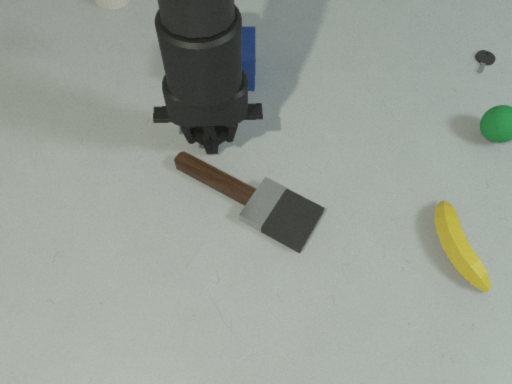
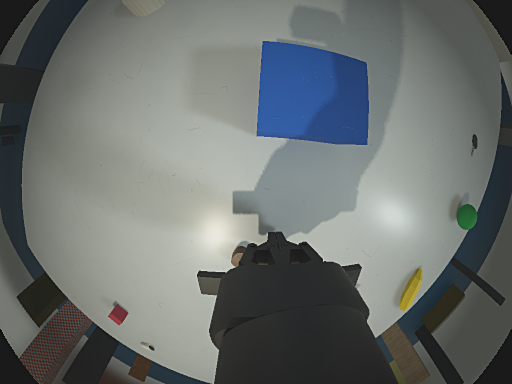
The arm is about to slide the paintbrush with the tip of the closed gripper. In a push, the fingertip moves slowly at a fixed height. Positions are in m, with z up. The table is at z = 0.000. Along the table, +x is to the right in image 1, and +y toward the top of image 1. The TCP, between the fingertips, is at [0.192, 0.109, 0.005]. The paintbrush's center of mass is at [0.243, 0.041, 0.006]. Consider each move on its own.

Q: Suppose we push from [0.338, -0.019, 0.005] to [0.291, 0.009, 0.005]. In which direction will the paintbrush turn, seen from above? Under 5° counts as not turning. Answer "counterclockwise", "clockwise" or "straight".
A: straight

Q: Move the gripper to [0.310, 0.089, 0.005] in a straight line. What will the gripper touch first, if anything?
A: Nothing

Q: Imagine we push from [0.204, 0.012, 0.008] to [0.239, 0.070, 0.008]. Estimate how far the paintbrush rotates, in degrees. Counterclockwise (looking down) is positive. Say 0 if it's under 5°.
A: -30
